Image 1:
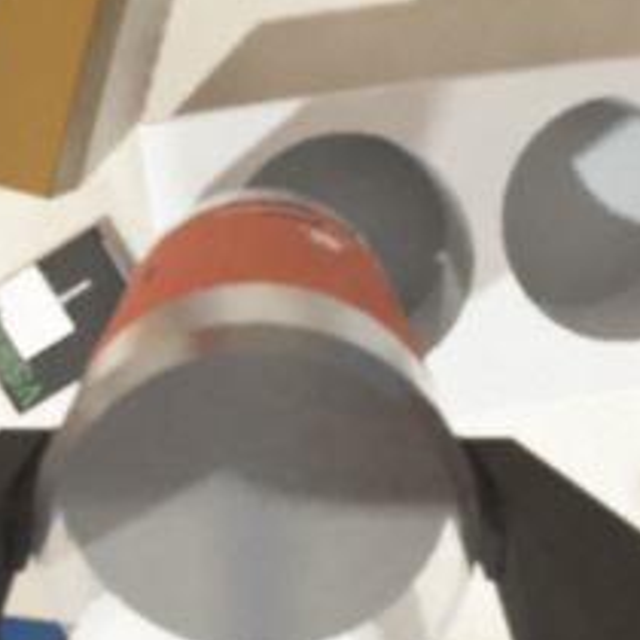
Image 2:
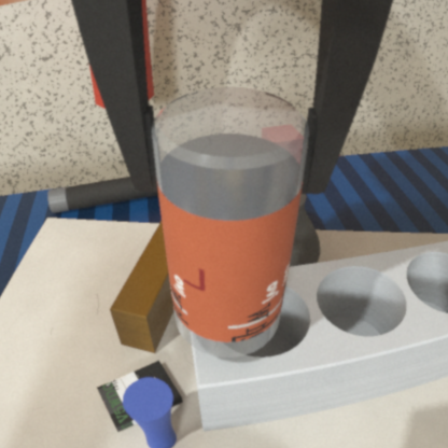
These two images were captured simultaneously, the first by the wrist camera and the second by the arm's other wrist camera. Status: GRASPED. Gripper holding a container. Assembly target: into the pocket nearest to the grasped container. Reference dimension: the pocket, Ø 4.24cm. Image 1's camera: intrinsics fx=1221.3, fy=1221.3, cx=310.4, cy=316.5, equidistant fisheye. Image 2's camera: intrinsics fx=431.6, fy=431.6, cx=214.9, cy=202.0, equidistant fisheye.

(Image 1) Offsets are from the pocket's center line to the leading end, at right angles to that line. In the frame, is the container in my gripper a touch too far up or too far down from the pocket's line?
down
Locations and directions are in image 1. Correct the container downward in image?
No
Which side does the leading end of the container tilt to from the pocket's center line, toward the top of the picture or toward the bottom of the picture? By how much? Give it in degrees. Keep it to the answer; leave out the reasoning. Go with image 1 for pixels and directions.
4° up
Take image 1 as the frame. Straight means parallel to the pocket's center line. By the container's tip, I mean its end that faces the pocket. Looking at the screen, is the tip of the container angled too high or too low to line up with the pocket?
Too high
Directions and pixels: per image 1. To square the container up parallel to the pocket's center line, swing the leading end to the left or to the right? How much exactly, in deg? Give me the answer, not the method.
1° right
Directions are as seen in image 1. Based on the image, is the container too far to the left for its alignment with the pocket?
Yes
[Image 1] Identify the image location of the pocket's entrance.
(348, 259)
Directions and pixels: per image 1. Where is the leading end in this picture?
(259, 316)
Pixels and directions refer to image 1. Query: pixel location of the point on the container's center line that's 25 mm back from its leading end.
(258, 359)
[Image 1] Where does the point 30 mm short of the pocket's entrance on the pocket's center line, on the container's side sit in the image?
(357, 286)
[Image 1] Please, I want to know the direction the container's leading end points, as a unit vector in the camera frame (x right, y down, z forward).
[-0.04, -0.24, 0.97]
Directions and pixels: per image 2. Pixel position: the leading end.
(227, 315)
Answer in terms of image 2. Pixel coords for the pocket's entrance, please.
(261, 316)
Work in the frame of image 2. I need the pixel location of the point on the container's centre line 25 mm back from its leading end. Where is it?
(228, 274)
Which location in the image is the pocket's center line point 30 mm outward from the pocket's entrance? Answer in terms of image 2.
(264, 266)
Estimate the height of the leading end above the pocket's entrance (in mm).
11
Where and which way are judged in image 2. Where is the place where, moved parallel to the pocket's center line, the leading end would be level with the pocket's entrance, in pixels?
(227, 331)
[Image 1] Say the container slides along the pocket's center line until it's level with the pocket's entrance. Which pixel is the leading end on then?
(261, 305)
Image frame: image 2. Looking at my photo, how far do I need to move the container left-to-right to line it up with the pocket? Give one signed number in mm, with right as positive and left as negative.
+14 mm
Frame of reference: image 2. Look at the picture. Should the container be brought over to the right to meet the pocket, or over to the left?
right
